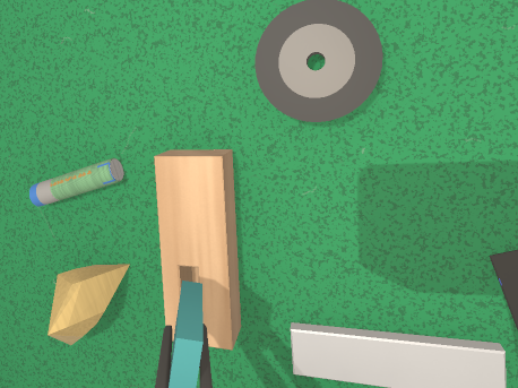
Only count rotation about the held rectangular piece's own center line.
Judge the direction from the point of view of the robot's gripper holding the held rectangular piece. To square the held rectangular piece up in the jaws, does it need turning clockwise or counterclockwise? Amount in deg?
counterclockwise, 11°
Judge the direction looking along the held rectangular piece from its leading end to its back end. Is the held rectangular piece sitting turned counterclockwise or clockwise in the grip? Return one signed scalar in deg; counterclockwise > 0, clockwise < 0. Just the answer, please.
+11
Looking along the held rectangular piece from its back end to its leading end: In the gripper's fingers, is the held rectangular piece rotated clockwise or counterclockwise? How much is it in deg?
clockwise, 11°
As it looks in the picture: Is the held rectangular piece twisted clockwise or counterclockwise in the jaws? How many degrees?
clockwise, 11°
